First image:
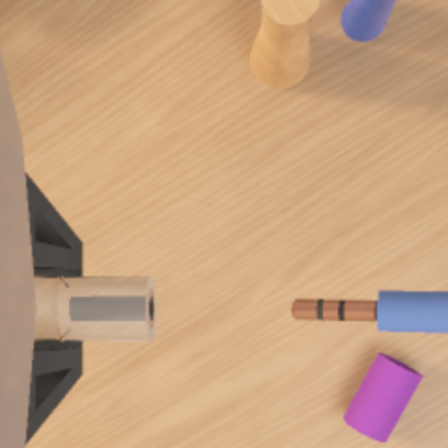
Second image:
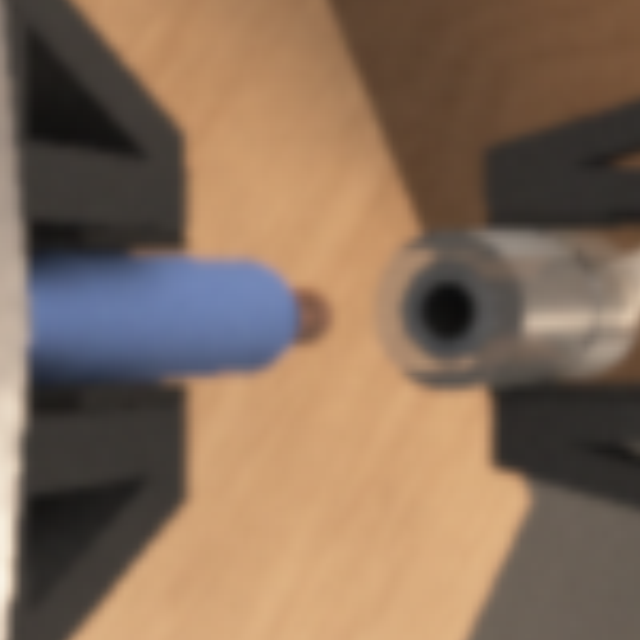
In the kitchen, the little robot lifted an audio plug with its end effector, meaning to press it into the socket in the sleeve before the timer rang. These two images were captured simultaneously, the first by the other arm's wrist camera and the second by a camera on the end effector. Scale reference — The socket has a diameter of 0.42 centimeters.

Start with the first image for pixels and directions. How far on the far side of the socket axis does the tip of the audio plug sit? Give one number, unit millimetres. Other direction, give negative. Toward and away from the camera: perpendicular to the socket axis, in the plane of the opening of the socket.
0
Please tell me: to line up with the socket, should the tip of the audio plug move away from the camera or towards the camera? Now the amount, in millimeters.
0 mm
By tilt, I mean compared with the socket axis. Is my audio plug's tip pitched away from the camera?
Yes.
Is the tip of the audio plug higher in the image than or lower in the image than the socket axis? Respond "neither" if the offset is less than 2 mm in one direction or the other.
neither
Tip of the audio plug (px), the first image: [292, 309]
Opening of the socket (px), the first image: [151, 308]
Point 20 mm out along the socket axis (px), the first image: [269, 308]
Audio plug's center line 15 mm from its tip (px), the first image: [385, 311]
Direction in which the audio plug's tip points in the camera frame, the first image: [-0.95, -0.02, 0.31]
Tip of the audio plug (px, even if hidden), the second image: [308, 316]
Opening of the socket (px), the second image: [448, 310]
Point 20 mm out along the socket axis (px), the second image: [334, 317]
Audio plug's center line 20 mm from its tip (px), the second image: [212, 317]
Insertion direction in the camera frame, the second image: [0.38, -0.03, 0.92]
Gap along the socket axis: 24 mm
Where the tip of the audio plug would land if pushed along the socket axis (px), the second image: [446, 309]
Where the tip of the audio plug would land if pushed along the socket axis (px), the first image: [151, 309]
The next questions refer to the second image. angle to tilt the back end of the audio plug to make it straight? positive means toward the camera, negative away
-8°
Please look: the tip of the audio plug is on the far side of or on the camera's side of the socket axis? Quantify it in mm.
0 mm
